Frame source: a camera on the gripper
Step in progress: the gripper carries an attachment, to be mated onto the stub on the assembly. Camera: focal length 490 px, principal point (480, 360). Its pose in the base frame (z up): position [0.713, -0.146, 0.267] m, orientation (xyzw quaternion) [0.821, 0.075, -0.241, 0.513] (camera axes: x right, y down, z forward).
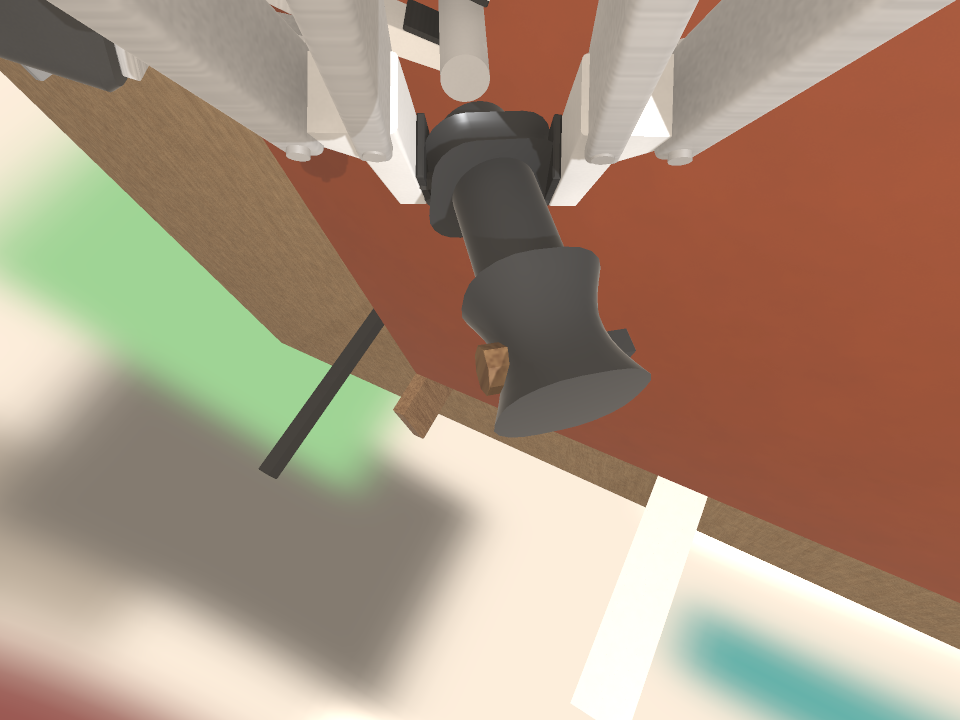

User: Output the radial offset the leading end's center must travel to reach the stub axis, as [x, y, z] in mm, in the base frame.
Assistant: [-1.1, 1.5, 0.7]
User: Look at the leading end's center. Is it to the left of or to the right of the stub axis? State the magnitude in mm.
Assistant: Right, 1.4 mm
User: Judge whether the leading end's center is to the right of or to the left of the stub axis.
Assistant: Right
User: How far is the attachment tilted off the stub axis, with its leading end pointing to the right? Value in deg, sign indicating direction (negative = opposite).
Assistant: -11.5
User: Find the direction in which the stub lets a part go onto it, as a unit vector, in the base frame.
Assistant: [-0.52, 0.04, -0.86]
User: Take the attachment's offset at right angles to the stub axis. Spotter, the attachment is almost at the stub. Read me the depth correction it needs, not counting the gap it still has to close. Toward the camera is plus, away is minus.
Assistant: +1.4 mm
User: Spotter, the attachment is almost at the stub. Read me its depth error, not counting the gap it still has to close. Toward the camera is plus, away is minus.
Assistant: -1.4 mm
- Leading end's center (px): (473, 135)
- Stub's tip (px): (465, 79)
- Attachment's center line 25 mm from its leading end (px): (497, 201)
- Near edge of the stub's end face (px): (463, 54)
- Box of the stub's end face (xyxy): [440, 54, 489, 101]
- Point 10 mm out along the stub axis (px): (466, 101)
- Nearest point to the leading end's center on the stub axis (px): (468, 131)
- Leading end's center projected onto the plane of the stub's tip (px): (470, 83)
